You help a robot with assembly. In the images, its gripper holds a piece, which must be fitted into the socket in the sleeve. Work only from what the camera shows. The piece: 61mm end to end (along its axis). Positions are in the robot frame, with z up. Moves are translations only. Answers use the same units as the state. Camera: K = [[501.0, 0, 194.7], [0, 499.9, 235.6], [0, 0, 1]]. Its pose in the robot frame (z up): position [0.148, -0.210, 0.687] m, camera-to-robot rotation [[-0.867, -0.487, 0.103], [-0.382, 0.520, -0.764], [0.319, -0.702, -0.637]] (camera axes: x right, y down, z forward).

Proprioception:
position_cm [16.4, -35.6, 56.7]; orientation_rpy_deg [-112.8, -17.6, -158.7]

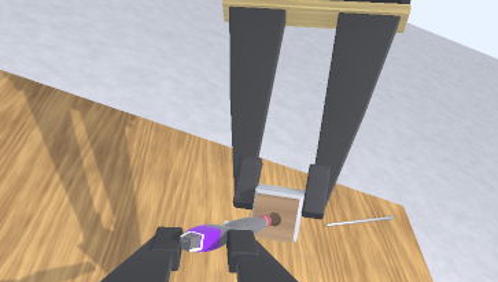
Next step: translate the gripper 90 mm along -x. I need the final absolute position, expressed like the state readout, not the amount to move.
[7.4, -35.6, 56.7]
